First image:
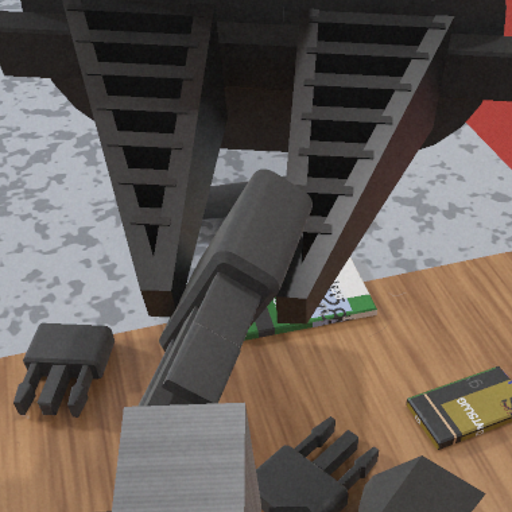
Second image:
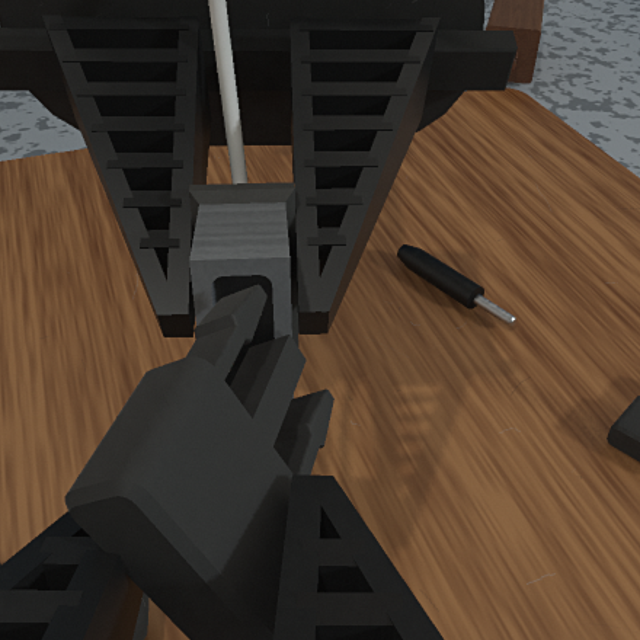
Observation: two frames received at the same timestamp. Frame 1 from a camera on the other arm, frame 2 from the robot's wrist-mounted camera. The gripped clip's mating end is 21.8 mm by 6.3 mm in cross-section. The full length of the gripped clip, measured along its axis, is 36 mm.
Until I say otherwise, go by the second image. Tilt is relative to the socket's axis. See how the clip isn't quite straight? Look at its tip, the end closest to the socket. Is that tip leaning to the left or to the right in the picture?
Right
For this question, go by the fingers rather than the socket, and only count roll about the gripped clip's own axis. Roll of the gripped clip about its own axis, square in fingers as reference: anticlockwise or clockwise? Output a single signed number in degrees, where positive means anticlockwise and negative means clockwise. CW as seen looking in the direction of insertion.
29
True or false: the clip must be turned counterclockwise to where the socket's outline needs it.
False
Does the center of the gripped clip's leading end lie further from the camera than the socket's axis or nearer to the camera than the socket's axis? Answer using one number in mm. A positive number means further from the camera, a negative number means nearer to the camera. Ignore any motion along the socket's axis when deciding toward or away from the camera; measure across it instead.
-2.7
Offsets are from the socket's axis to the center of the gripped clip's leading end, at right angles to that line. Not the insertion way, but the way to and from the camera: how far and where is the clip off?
2.7 mm too close to the camera
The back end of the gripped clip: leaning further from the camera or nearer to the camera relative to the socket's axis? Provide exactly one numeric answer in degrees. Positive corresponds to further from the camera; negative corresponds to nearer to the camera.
5
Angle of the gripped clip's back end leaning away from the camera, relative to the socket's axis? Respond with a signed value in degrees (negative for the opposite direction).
5
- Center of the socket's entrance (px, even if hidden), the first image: [202, 463]
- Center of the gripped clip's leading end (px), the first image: [164, 425]
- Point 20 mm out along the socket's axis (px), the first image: [208, 330]
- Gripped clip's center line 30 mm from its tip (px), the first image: [241, 259]
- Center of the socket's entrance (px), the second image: [246, 352]
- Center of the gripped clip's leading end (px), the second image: [278, 351]
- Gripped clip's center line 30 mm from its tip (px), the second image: [197, 537]
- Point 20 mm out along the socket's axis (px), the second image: [243, 450]
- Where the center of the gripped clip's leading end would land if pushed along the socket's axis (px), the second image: [278, 335]
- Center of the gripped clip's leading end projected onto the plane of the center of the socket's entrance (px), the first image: [162, 455]
